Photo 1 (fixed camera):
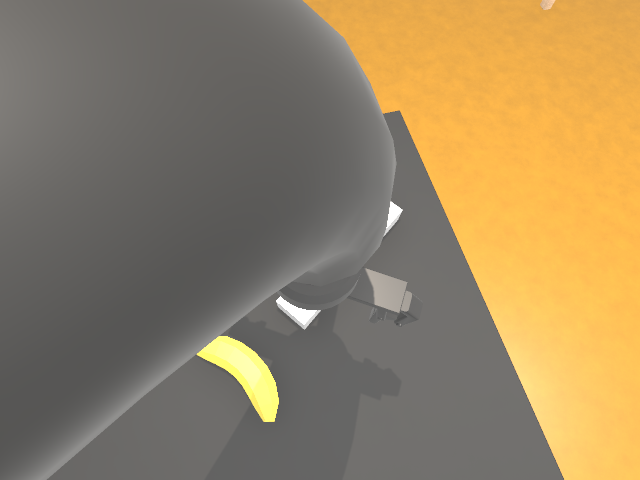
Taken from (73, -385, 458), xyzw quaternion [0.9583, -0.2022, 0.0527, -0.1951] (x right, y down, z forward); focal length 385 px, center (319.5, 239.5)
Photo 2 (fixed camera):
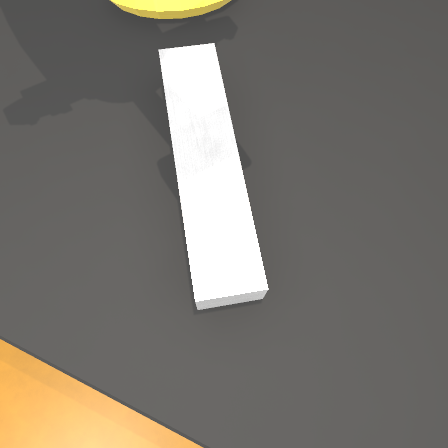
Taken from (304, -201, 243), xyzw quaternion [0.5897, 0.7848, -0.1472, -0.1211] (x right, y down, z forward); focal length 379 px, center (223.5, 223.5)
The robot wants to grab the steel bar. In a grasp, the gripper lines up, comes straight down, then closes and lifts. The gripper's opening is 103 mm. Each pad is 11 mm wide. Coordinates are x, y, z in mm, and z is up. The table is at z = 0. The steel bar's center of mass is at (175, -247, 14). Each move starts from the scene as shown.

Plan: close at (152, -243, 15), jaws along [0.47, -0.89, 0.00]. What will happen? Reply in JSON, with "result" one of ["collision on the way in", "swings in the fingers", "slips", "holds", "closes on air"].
{"result": "swings in the fingers"}

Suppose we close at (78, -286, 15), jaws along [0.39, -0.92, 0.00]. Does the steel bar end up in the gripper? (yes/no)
no
